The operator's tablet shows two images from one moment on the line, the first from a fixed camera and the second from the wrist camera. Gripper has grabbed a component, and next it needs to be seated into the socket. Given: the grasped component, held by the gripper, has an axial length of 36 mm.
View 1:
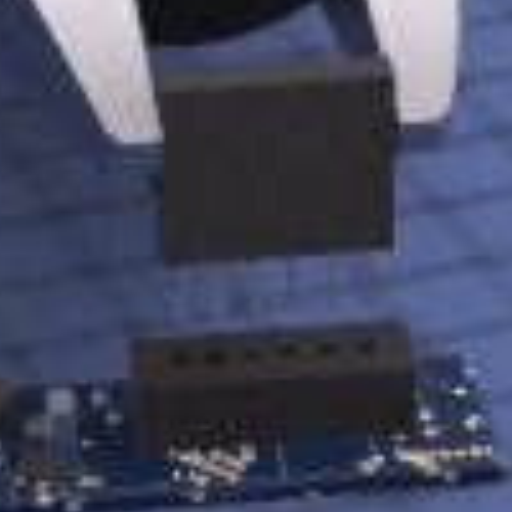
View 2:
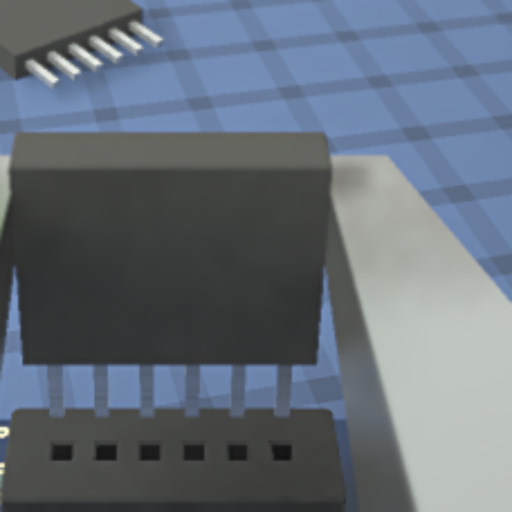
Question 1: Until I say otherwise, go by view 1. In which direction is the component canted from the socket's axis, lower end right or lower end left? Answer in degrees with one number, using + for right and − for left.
0.0
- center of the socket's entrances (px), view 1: (272, 352)
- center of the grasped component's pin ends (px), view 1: (274, 311)
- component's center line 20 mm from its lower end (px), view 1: (274, 182)
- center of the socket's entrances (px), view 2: (172, 450)
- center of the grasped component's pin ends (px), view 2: (169, 411)
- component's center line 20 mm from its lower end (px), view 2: (169, 275)
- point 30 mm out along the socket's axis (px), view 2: (173, 248)
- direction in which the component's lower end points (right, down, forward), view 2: [0.00, 0.89, 0.46]
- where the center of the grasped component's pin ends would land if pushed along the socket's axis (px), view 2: (169, 450)
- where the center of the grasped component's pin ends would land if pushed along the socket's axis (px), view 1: (274, 351)
